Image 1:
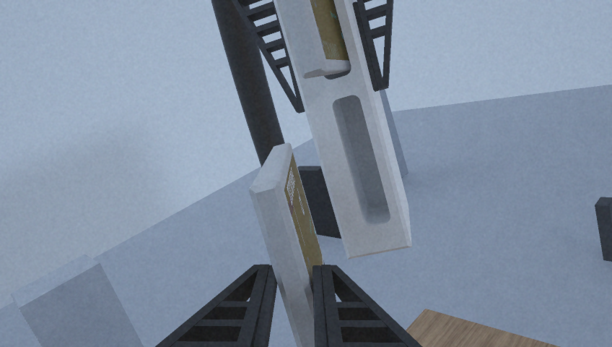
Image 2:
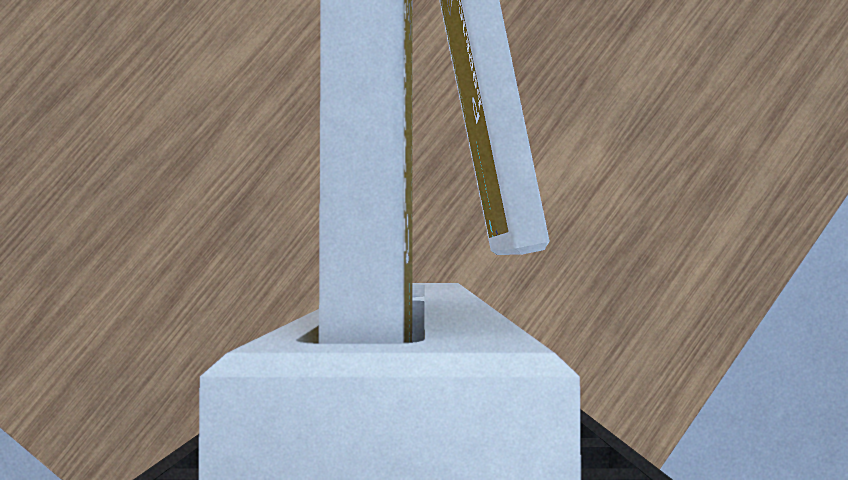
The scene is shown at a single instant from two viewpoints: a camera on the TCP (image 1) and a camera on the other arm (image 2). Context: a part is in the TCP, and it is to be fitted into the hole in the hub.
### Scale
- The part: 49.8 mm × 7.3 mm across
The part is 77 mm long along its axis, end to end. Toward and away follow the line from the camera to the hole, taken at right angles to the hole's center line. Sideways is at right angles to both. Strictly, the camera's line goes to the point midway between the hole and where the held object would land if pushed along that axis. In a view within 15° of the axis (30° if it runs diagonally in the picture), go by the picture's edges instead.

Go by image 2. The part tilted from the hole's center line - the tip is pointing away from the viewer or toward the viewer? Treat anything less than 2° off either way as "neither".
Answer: neither

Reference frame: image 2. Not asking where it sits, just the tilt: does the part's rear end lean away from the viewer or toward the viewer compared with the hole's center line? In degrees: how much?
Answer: 0.7° toward

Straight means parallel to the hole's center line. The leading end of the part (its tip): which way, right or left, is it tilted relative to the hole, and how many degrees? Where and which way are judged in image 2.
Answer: Right, 11.4°

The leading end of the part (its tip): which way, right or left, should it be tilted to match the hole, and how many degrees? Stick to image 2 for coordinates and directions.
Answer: Left, 11.4°

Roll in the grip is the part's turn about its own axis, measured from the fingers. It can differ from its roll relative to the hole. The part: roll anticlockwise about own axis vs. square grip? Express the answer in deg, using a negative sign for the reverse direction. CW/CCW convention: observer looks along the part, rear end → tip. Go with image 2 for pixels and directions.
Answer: 15.9

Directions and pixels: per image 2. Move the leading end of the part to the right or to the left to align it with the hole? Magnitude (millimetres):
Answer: 27.2 mm left

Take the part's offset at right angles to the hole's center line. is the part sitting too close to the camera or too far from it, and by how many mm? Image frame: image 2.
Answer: too far from the camera, 10.1 mm

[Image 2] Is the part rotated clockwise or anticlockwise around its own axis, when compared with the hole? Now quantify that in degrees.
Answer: 0.6° clockwise

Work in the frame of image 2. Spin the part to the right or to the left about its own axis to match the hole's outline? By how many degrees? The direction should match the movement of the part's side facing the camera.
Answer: 0.6° right

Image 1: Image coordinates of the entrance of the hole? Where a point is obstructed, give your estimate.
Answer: (361,162)

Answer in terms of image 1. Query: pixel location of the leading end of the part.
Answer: (298,203)

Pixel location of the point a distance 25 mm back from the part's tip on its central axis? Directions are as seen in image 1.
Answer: (297,221)

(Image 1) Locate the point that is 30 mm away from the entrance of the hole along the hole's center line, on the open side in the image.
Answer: (355,181)

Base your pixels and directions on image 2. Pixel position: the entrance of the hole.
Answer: (399,289)

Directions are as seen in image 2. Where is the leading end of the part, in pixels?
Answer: (516,252)

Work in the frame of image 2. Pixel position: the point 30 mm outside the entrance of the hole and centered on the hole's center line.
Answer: (399,157)

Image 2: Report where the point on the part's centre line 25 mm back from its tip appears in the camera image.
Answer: (495,150)

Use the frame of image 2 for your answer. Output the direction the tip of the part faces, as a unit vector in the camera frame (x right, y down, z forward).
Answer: [0.20, 0.98, -0.03]

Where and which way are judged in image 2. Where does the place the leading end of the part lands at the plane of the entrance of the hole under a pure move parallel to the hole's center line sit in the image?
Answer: (516,288)

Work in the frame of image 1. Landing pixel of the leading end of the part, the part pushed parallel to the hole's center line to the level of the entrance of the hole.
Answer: (302,197)
